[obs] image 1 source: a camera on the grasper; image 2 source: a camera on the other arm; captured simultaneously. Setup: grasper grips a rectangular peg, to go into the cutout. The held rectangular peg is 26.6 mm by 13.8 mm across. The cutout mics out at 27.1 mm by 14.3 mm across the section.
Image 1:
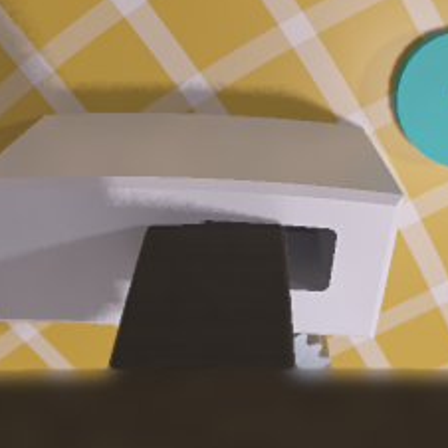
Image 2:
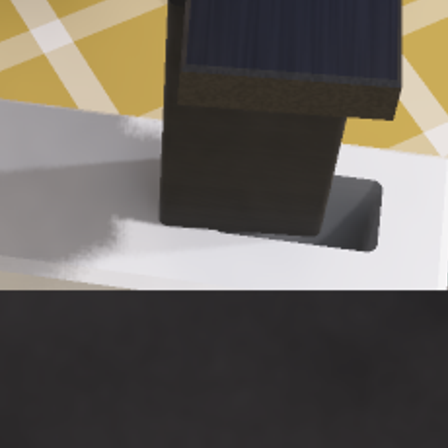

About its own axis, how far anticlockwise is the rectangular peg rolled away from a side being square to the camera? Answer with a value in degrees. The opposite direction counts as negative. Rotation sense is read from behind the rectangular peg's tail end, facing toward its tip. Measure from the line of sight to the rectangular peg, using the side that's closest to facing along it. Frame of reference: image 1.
7

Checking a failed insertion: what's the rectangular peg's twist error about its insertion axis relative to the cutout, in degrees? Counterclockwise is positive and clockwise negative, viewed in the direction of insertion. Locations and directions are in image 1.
4°

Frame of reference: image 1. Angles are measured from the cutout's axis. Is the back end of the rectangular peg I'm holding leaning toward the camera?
No.

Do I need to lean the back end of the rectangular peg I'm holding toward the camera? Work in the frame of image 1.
Yes.

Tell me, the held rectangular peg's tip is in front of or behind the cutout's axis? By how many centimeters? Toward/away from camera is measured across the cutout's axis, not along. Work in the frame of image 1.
0.05 cm in front

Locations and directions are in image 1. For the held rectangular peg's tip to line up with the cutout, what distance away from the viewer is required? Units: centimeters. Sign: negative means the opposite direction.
0.05
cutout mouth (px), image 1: (264, 256)
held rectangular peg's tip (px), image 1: (216, 254)
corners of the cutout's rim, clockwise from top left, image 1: (196, 219), (338, 229), (328, 292), (194, 284)
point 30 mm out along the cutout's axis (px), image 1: (268, 345)
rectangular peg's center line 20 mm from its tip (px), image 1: (210, 317)
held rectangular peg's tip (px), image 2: (241, 194)
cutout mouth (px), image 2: (298, 206)
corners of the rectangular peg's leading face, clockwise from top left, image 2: (163, 152), (324, 163), (320, 237), (157, 225)
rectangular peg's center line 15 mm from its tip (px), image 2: (247, 147)
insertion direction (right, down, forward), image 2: [-0.02, 0.45, 0.89]
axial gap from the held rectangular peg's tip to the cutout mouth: 0.08 cm
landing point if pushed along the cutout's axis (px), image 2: (241, 197)
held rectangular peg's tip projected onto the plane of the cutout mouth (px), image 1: (216, 252)
